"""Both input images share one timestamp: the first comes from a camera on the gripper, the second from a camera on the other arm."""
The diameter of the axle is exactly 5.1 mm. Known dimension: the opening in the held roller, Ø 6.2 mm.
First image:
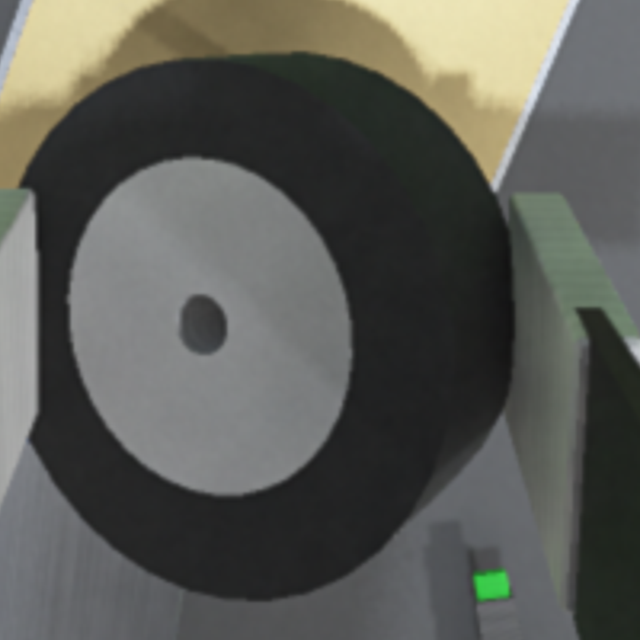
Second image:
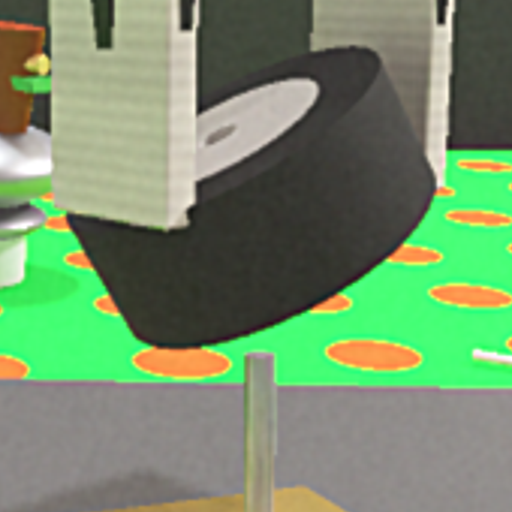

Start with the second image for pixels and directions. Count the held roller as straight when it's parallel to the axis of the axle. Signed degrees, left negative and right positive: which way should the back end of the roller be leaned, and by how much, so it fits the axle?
+26°
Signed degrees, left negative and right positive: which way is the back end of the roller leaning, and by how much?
-26°
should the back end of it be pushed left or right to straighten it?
right
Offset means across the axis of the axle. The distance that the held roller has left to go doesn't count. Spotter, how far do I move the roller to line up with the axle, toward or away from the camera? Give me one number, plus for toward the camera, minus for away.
-2 mm
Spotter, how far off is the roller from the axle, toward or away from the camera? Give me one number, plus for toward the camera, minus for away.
+2 mm
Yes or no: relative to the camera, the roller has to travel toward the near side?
No
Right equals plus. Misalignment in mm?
3 mm
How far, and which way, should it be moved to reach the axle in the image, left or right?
3 mm left
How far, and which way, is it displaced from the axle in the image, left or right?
3 mm right
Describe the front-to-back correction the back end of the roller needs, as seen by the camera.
Leaning away from the camera
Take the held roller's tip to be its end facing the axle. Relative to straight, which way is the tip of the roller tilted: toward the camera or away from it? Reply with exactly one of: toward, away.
away
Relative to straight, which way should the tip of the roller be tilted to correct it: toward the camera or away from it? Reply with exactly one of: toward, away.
toward
